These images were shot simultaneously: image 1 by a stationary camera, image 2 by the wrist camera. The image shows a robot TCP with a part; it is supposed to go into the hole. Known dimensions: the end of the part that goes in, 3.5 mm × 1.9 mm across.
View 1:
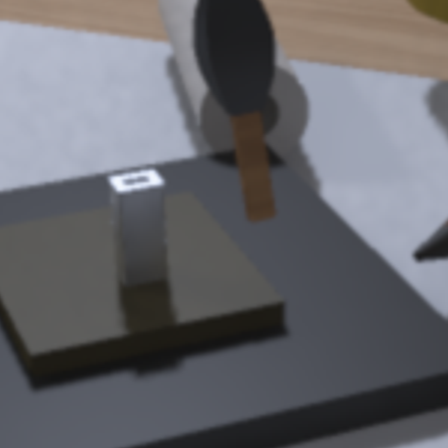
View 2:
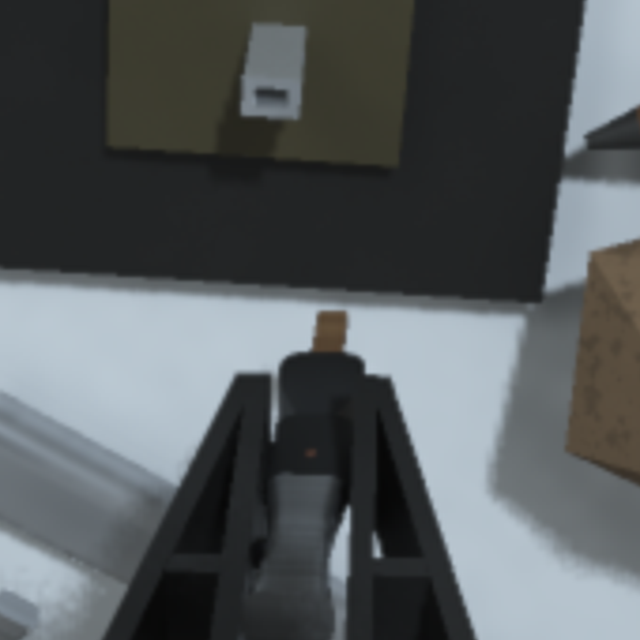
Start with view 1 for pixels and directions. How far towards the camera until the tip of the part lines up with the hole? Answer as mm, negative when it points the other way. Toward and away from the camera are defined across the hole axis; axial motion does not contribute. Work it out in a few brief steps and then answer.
View 1: tip at (261, 218), hole at (136, 180)
View 2: tip at (332, 317), hole at (271, 97)
Let g be the gap along the axis, d the offset away from view 1's camera, and s the offset to the right in view 1
s ≈ 16.3 mm
In view 1 it looks -5.9 mm out along the axis: 0.91 g + 0.41 d - 0.02 s = -5.9
In view 2 it looks 24.5 mm out along the axis: 0.44 g - 0.87 d + 0.22 s = 24.5
Solving: g = 3.8 mm, d = -22.1 mm
Answer: -22.1
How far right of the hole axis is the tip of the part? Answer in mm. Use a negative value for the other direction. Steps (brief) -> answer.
Tip at (261, 218), hole at (136, 180)
Gap along the axis ≈ 3.7 mm
Pushed straight in, it lands at (262, 245)
Its miss has a component of 122.9 px right
Scale that way ≈ 7.55 px/mm
Offset = 122.9 / 7.55 = 16.3 mm
Answer: 16.3
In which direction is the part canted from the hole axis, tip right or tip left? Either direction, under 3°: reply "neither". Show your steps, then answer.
Tip at (261, 218)
20 mm back along its center line: (237, 63)
If it were straight, that would be at (257, 70)
The difference has a component of 18.2 px left
At about 8.17 px/mm, that's 18.2 / 8.17 = 2.2 mm
Its rear end leans asin(2.2 / 20) = 6° that way, so its tip points right
Answer: right
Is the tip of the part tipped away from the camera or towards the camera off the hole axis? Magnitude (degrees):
12° towards
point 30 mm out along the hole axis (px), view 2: (253, 235)
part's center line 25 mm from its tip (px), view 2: (320, 401)
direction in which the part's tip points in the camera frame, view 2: [0.01, -0.21, 0.98]
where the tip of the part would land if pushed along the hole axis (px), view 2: (333, 300)
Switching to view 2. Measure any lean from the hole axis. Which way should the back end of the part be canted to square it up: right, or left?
It should be canted right.
